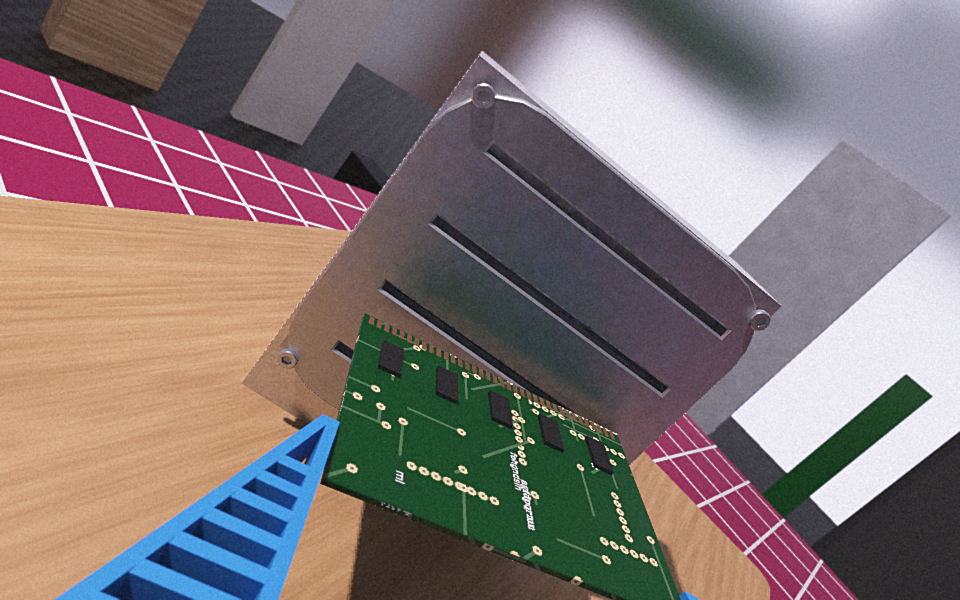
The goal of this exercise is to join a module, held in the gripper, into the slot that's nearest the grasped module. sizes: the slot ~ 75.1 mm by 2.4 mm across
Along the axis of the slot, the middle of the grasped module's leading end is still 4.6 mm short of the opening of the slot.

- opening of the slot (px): [502, 369]
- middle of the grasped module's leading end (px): [496, 378]
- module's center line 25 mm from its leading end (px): [504, 441]
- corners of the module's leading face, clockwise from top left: [370, 315], [612, 431], [608, 435], [367, 320]
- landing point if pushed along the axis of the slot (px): [496, 370]
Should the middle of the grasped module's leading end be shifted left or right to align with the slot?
right
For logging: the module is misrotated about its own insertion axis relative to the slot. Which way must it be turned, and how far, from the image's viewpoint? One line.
clockwise 7 degrees
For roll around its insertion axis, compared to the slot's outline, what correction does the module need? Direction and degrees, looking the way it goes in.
Clockwise 7°
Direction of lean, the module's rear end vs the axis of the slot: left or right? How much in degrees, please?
4° right
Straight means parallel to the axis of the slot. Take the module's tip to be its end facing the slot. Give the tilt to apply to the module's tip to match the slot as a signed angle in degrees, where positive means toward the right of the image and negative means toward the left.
+4°
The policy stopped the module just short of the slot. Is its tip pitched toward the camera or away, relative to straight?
Its tip is pitched toward the camera.
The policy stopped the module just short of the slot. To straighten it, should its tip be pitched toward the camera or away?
Its tip should be pitched away from the camera.
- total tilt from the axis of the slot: 5°
